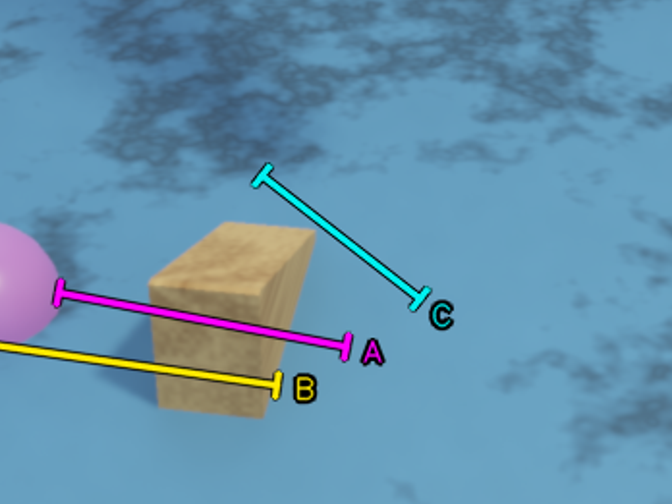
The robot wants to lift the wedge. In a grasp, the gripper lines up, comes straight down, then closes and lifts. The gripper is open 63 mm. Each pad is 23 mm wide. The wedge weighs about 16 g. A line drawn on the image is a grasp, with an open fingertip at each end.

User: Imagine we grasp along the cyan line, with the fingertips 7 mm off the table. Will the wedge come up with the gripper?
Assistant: No
